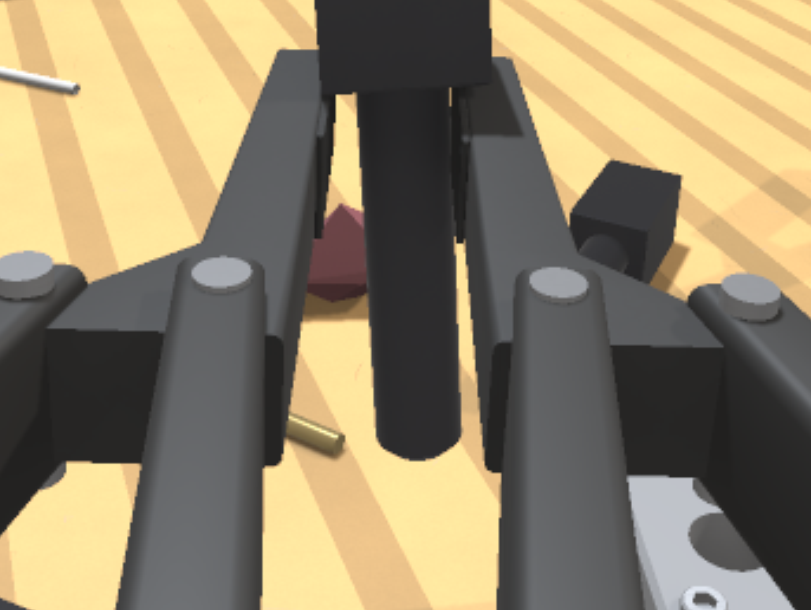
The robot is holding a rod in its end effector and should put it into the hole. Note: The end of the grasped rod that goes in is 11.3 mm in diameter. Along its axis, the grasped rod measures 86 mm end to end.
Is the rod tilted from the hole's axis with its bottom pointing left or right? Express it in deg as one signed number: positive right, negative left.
5

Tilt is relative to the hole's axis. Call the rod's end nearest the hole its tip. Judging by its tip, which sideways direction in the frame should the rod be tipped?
Left

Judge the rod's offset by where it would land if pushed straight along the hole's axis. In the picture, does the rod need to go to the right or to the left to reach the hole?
It needs to go to the right.

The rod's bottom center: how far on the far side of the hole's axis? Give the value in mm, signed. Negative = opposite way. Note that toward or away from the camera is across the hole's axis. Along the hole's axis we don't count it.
-10

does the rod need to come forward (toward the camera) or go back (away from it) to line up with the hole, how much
back, 10 mm
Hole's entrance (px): x=730, y=541
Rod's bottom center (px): x=419, y=441
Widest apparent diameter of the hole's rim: 87 px
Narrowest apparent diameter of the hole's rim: 55 px
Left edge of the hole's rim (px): x=688, y=534
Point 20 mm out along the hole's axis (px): x=749, y=419
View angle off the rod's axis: 55°
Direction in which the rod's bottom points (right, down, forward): [0.03, 0.95, 0.31]
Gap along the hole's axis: 16 mm
